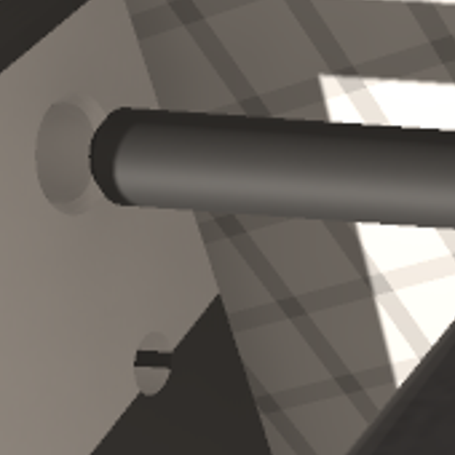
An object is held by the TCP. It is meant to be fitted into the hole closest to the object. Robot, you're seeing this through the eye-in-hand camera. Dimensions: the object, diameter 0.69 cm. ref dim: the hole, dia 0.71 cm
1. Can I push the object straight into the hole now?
Yes. It's lined up and straight, so slide it straight in.
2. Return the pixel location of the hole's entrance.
[75, 153]
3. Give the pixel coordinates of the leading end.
[111, 155]
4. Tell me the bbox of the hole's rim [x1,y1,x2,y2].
[43, 103, 106, 204]
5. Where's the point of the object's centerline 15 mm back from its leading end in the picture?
[320, 170]
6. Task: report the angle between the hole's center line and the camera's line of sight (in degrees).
57
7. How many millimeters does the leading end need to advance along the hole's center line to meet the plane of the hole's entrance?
2.6 mm
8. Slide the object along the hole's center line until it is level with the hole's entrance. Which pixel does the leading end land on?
[75, 153]
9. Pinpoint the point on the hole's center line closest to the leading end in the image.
[111, 156]
